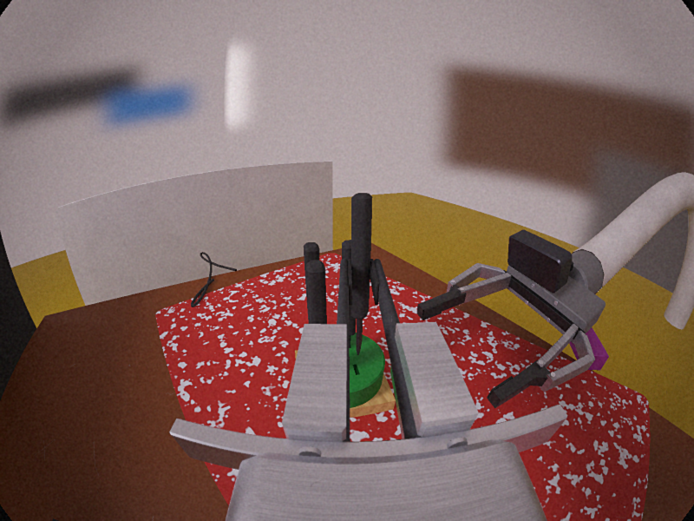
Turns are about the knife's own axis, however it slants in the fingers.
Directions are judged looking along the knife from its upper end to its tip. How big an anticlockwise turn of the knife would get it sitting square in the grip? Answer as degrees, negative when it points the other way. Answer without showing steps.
+16
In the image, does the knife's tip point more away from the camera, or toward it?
away
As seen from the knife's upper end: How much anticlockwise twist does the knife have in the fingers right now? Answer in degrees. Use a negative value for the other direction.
-16
